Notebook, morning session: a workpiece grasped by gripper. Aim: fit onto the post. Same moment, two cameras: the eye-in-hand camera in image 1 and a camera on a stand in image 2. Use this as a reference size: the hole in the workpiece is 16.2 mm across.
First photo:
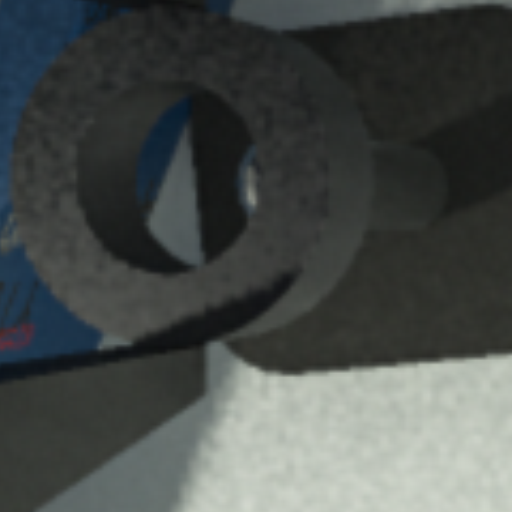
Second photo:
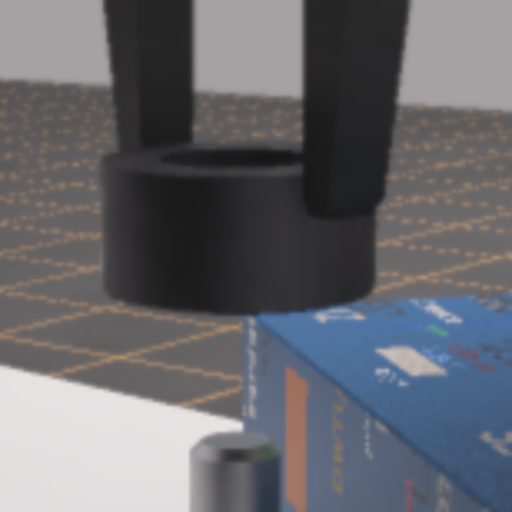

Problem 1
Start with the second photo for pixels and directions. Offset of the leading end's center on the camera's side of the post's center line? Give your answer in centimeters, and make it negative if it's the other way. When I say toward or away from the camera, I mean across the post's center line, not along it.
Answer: 0.0
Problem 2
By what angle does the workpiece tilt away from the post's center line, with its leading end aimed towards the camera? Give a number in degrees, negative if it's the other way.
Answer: 0
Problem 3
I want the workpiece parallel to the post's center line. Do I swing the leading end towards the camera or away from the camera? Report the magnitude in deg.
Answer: 0°
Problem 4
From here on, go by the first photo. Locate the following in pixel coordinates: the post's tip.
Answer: [281, 182]
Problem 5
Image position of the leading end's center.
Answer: [221, 179]
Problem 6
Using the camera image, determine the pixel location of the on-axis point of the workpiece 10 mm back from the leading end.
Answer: [181, 177]
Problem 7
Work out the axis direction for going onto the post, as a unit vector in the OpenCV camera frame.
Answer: [0.25, 0.00, 0.97]
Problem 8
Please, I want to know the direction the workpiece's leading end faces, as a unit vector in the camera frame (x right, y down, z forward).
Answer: [0.25, 0.00, 0.97]
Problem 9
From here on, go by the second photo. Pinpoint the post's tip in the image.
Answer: [235, 439]
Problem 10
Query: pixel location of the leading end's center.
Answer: [238, 288]
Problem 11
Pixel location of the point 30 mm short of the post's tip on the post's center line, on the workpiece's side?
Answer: [235, 151]
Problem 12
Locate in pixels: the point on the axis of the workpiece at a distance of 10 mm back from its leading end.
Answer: [238, 190]
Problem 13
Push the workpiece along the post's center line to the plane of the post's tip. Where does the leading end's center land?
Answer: [238, 439]
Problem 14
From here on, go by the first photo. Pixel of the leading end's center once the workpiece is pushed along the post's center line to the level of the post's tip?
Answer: [278, 182]
